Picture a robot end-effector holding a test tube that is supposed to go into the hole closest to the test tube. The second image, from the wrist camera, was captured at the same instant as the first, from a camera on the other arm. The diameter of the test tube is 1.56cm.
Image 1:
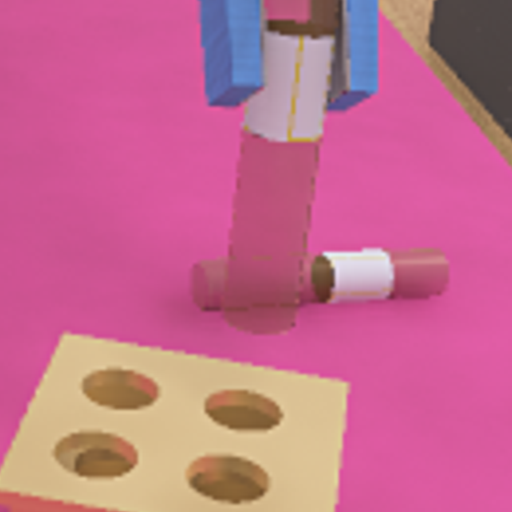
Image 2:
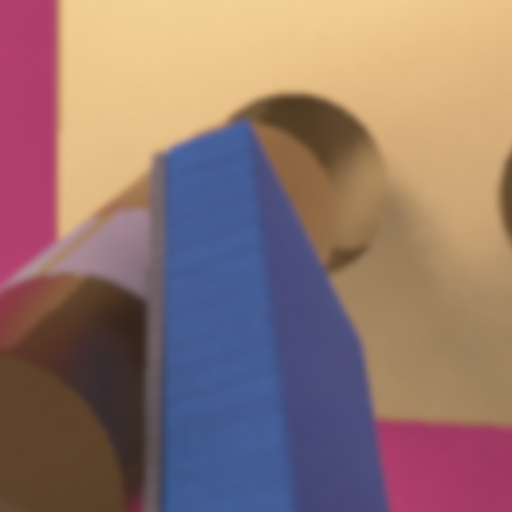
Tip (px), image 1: (258, 321)
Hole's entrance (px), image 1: (243, 410)
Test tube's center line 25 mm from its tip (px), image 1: (272, 208)
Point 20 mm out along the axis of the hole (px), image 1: (256, 329)
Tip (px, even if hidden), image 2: (244, 213)
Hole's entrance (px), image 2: (293, 187)
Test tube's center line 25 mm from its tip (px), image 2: (187, 274)
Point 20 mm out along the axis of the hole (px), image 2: (251, 212)
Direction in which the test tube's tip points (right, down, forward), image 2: [0.19, -0.17, 0.97]
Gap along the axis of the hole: 22.2 mm
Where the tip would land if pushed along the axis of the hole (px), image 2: (291, 185)
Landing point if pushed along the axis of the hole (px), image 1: (243, 410)
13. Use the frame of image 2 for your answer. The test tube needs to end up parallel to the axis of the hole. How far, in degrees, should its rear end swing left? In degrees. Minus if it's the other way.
1
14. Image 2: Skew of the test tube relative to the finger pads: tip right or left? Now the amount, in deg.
0°
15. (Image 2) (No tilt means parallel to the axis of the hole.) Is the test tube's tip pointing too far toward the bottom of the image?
No
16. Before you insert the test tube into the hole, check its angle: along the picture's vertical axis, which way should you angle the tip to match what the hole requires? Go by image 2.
Down
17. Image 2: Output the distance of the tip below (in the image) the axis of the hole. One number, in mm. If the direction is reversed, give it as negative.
-0.2
